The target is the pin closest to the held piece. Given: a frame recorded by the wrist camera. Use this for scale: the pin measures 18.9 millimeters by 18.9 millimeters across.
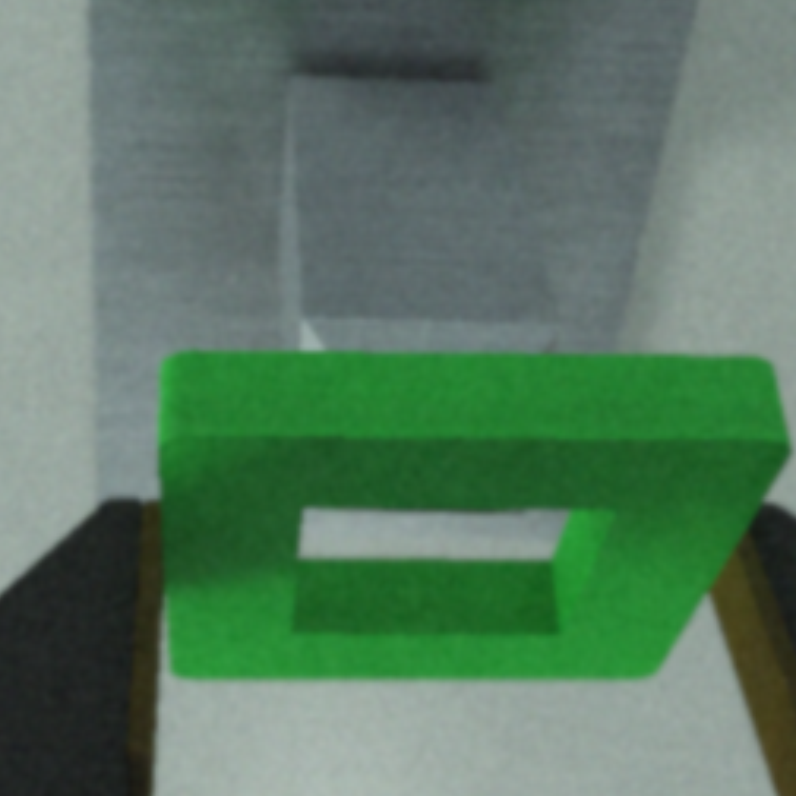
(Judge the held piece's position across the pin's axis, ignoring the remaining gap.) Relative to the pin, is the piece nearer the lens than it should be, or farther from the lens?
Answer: Nearer
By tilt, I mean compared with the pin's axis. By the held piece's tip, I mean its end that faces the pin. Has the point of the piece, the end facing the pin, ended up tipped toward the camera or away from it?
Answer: Toward the camera
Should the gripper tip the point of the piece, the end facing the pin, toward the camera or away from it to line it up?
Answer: Away from it
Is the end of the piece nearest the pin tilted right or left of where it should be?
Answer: right
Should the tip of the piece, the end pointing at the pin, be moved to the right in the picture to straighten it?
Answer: No
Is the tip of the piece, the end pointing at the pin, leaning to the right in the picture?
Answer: Yes
